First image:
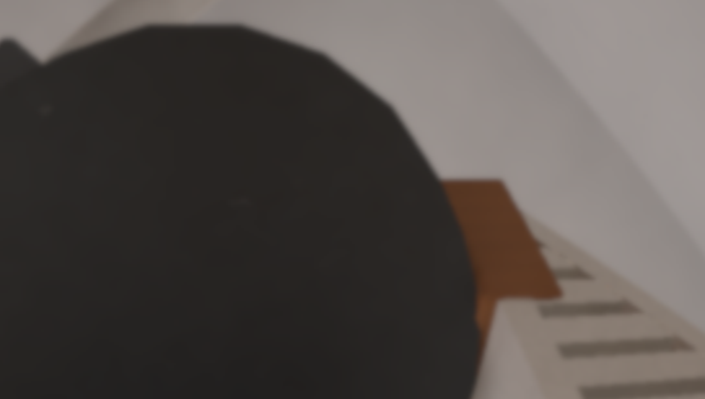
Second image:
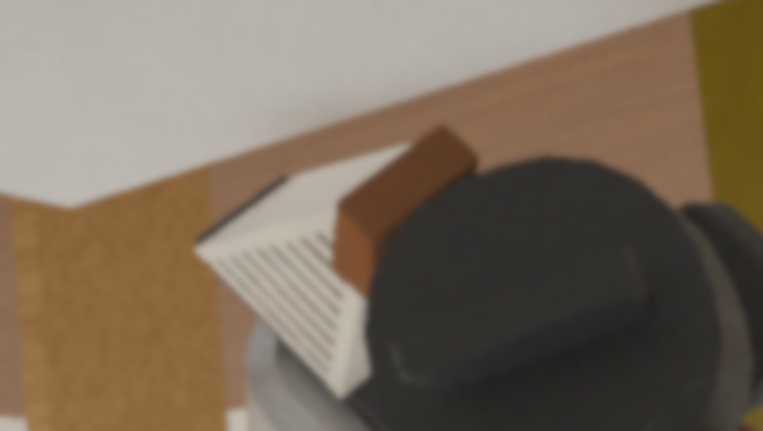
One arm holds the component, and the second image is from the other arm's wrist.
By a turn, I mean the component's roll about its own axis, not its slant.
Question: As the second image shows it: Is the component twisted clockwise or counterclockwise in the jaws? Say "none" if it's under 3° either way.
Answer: clockwise
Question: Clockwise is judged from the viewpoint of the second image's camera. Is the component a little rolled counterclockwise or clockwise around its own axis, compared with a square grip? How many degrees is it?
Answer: clockwise, 25°
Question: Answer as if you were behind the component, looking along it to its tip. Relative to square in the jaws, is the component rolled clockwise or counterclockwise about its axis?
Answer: counterclockwise
